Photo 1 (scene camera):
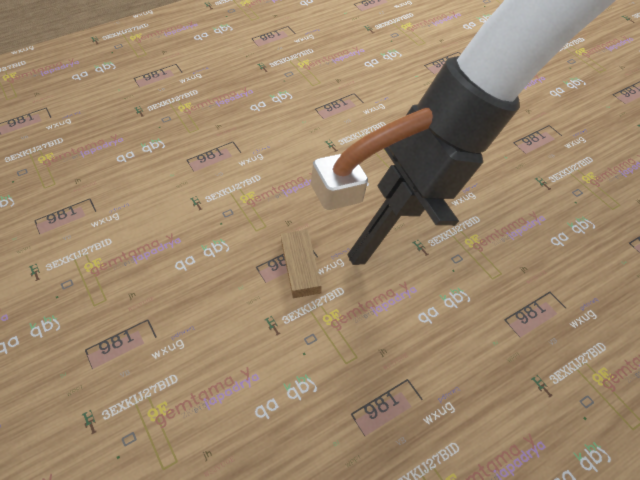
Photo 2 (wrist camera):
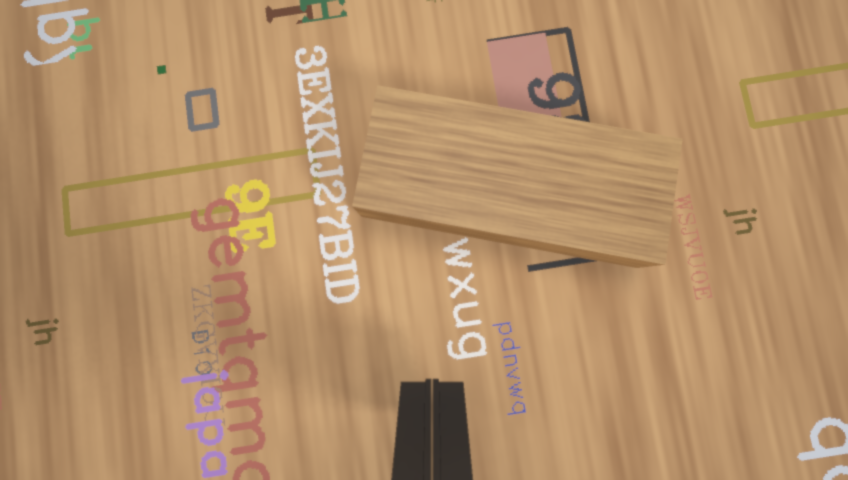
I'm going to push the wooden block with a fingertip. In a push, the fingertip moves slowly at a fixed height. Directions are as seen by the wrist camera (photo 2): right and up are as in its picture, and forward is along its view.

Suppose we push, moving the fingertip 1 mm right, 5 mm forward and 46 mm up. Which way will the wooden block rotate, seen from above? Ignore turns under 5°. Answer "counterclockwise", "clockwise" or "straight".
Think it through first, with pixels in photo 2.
The push goes from [432, 407] to [437, 179].
In photo 2, it goes mostly up.
The center of mass is at [512, 180].
The push's line passes left of the center of mass.
Pushing up, left of the center of mass, turns it clockwise.
Answer: clockwise

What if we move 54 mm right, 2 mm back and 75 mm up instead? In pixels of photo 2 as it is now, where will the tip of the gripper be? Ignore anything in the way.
[708, 21]

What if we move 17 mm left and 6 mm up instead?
[344, 375]

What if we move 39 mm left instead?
[234, 409]
